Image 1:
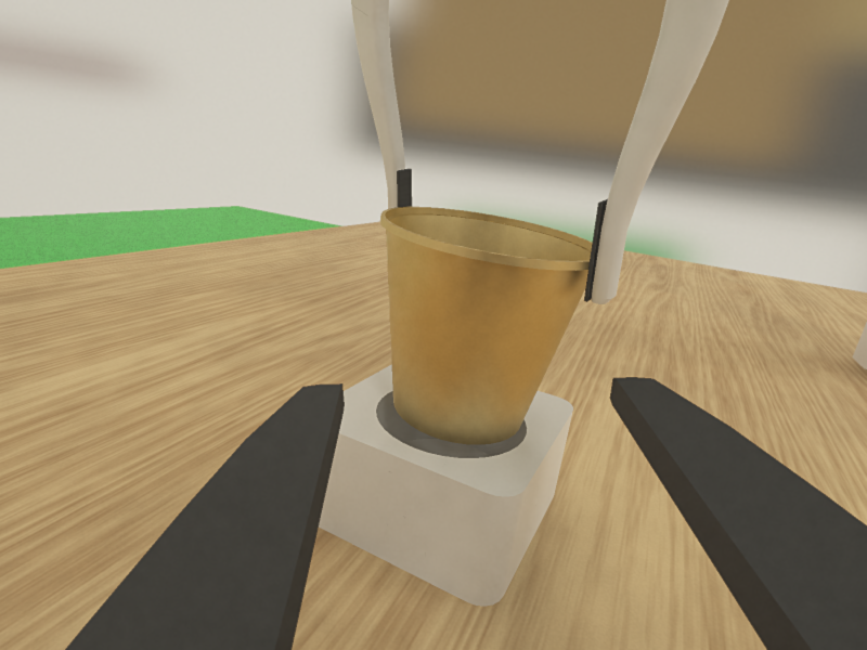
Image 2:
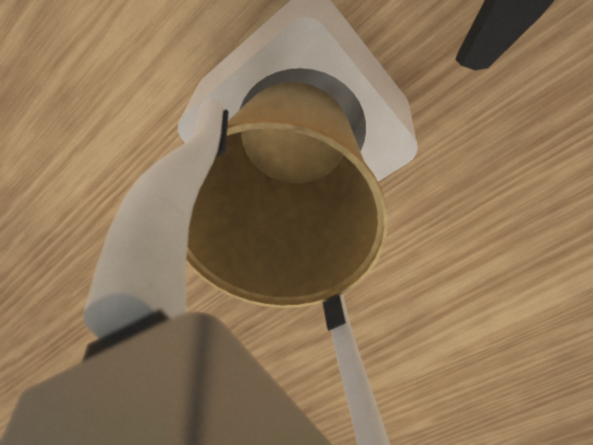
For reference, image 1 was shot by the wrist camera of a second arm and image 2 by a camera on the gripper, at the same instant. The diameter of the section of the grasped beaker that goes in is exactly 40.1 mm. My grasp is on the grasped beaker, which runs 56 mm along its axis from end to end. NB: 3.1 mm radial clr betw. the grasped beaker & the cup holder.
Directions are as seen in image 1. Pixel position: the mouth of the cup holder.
[451, 415]
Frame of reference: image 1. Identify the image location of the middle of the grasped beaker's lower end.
[457, 407]
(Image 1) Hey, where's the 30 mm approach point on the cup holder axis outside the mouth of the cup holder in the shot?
[464, 323]
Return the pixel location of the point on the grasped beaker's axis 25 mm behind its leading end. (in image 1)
[472, 333]
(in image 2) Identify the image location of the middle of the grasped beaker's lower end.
[294, 136]
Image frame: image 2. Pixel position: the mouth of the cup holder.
[301, 130]
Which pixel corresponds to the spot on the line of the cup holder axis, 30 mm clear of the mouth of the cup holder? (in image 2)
[294, 176]
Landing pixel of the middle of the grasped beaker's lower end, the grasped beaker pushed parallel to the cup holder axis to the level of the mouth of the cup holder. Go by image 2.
[294, 133]
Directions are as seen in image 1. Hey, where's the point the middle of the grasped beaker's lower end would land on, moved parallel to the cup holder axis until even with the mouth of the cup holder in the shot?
[456, 412]
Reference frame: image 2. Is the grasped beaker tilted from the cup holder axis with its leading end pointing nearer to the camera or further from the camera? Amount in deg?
3° further
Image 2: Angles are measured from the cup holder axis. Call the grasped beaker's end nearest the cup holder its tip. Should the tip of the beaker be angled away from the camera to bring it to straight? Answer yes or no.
no
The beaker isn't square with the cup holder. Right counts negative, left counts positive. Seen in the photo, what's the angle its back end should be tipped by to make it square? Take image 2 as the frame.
-2°
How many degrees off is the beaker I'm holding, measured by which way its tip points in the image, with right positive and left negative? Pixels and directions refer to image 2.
2°
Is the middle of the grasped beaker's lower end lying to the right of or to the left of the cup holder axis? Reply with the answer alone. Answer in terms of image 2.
left
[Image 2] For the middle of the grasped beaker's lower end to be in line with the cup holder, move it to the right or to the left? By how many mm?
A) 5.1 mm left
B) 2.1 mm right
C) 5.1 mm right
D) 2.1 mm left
B
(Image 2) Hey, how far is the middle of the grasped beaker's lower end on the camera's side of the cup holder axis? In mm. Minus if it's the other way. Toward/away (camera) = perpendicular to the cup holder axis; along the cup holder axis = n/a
-1.6
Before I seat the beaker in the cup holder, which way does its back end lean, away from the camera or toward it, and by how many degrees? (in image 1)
Toward the camera, by 2 degrees.
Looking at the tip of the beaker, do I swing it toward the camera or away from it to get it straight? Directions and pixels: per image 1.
Toward
